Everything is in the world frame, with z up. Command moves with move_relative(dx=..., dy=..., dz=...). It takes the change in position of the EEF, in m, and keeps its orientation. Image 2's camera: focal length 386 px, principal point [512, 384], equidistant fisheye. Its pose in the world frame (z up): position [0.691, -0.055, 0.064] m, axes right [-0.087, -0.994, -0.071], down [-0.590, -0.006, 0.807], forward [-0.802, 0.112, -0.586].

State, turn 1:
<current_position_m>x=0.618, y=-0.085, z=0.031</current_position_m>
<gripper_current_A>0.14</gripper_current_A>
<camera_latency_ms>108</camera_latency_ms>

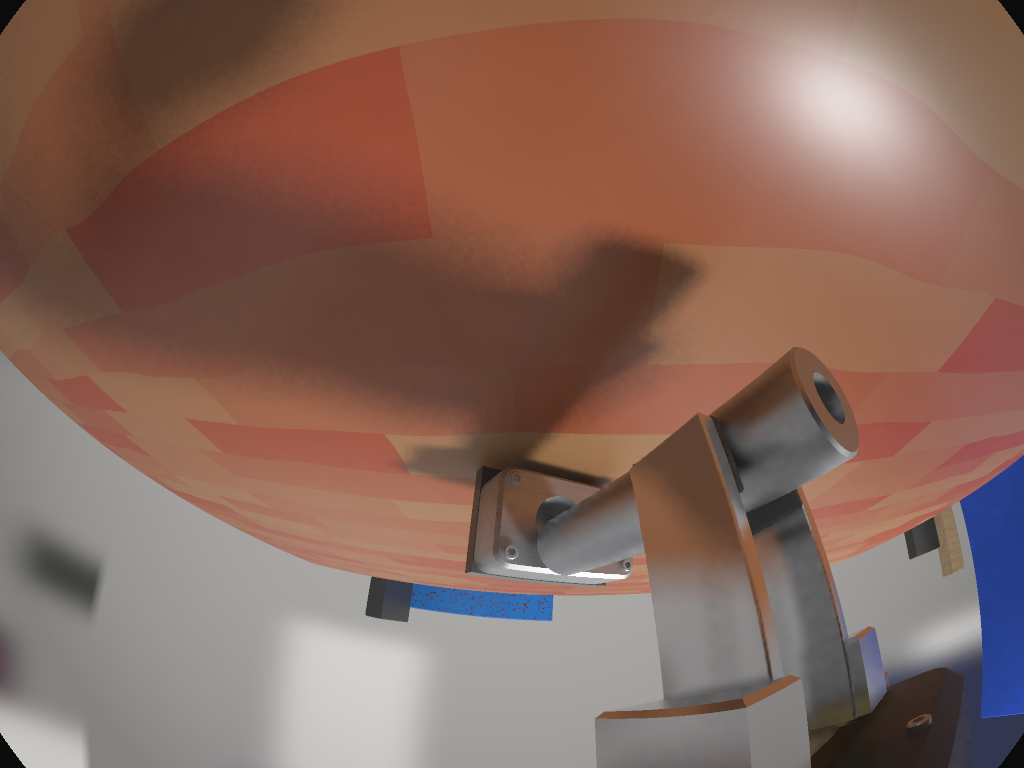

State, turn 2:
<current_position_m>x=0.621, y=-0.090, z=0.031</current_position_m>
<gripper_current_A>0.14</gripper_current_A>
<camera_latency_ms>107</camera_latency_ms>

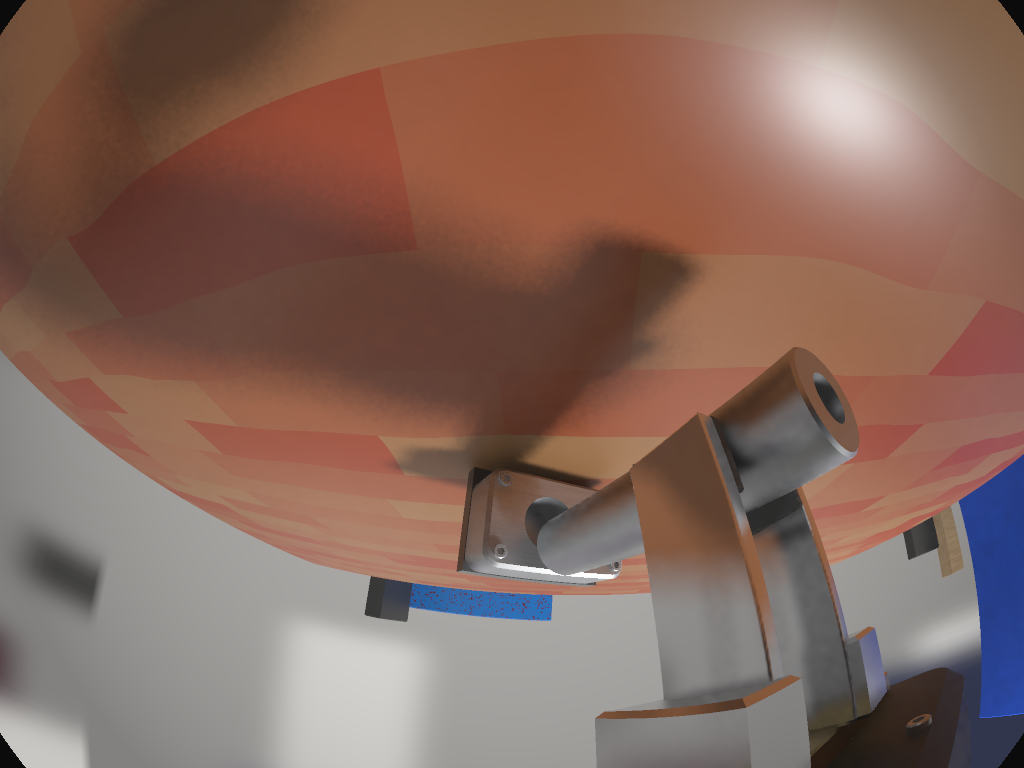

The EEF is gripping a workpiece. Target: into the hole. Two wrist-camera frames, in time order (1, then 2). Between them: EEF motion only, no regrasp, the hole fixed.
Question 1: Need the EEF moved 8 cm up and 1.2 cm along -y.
move_relative(dx=0.000, dy=-0.012, dz=0.080)
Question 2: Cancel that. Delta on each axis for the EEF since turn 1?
x=0.003, y=-0.005, z=0.000
